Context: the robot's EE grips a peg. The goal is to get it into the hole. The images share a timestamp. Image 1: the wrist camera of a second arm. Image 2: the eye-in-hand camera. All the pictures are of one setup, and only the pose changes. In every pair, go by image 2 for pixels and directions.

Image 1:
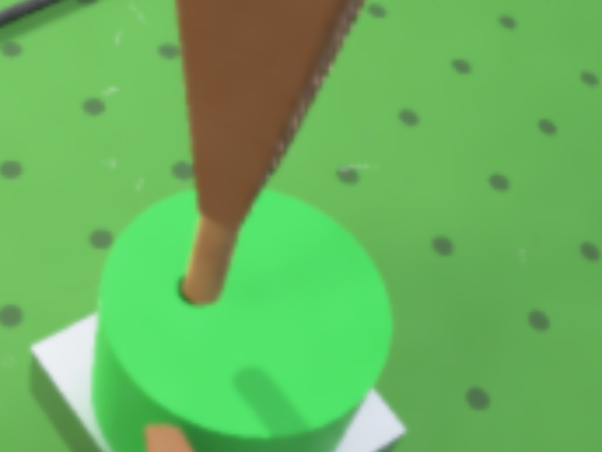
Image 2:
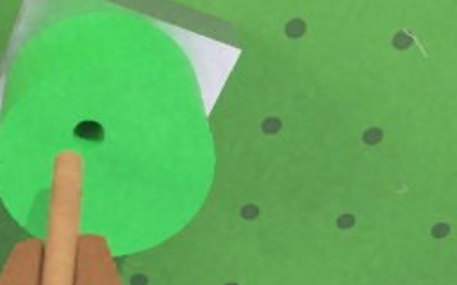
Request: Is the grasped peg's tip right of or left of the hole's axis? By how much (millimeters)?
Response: 3.4 mm left
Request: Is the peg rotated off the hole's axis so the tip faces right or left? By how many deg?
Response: 1 deg right
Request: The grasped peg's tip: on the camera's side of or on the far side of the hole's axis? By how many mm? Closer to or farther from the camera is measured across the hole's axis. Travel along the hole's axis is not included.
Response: 2.3 mm to the far side
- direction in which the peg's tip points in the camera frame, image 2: [0.02, -0.54, 0.84]
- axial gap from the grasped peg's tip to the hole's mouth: 6.3 mm

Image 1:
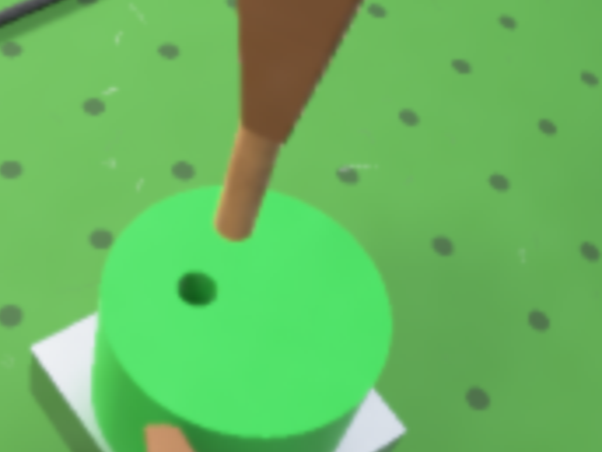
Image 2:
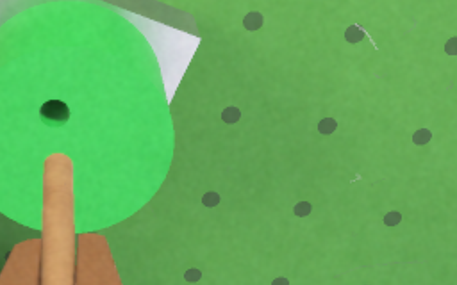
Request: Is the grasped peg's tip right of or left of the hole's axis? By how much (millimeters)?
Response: 0.8 mm right
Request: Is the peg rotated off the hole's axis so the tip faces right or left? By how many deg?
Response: 1 deg left
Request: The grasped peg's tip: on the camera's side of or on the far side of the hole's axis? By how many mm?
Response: 2.5 mm to the far side
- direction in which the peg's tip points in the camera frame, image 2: [-0.03, -0.53, 0.85]
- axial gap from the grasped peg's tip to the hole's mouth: 15.5 mm
